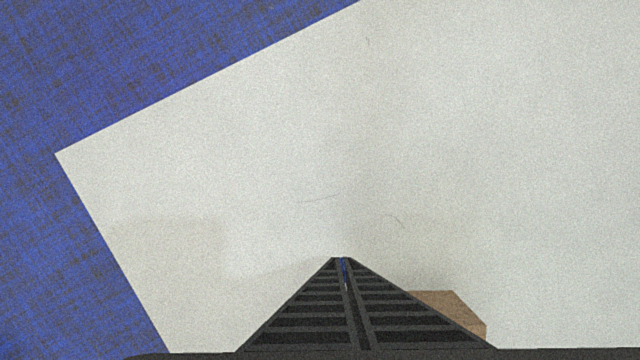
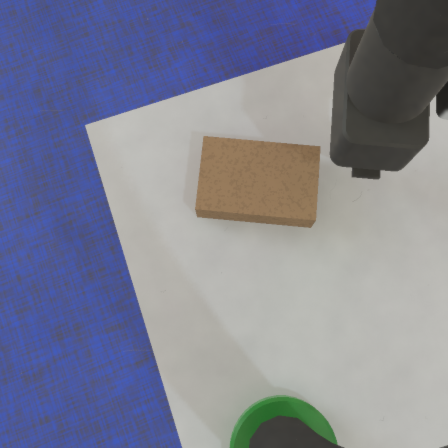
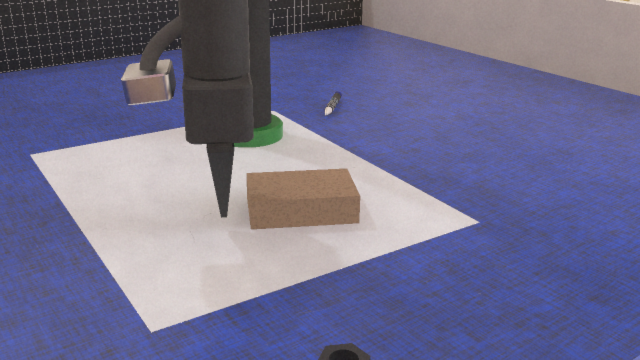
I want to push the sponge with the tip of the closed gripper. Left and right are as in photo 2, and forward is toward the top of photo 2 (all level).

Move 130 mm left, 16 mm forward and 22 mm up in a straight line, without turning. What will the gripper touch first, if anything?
The sponge
